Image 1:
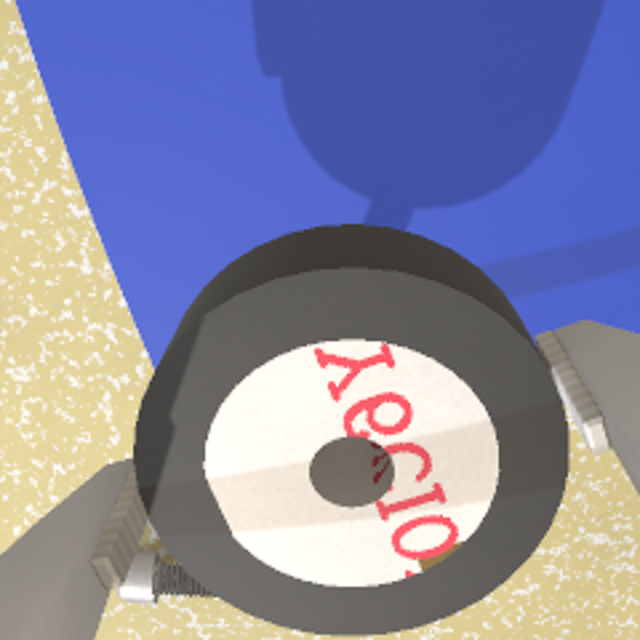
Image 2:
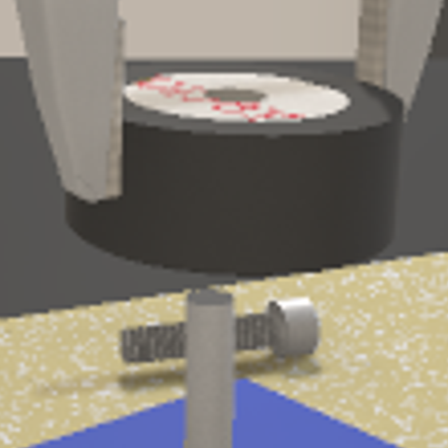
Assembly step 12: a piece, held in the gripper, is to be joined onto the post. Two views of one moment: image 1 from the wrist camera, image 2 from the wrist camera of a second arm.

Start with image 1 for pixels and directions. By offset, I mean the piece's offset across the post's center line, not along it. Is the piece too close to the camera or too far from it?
Too close
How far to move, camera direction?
4.9 mm away from the camera.
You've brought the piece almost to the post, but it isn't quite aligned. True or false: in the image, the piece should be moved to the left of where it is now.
False
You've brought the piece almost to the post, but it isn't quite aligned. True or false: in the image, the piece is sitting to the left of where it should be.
True
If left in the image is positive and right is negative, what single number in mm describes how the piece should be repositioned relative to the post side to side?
-0.9 mm
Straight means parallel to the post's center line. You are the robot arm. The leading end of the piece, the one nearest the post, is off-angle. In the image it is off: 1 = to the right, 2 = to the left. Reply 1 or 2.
1
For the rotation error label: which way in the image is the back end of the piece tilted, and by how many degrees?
Left, 2°
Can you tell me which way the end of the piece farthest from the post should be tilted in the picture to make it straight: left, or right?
Right
